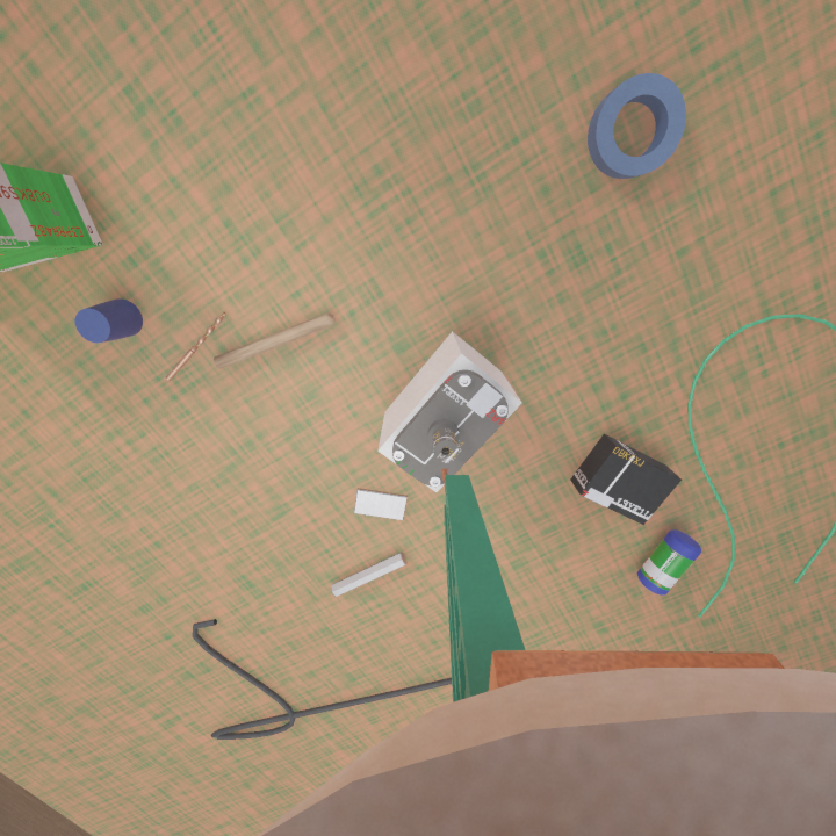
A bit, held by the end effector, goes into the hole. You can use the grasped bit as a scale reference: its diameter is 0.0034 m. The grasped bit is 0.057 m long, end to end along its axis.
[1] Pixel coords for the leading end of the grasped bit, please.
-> (444, 470)
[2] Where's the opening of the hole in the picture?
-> (445, 451)
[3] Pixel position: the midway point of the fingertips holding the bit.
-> (456, 495)
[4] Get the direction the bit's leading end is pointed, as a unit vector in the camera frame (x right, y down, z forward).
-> [0.00, -0.18, 0.98]
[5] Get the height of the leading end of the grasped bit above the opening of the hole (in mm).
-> 14 mm
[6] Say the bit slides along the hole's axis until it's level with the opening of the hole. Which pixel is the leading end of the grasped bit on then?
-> (442, 454)
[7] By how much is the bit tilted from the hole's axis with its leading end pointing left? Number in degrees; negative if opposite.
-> 2
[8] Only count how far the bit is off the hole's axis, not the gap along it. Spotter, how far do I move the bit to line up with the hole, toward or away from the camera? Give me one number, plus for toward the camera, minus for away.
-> +1 mm
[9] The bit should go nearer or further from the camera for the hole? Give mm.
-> Nearer, 1 mm.
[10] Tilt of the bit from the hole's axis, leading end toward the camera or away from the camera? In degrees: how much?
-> Unclear from this view: probably between 6° toward and 23° away. I'd look again from closer, or from another side.
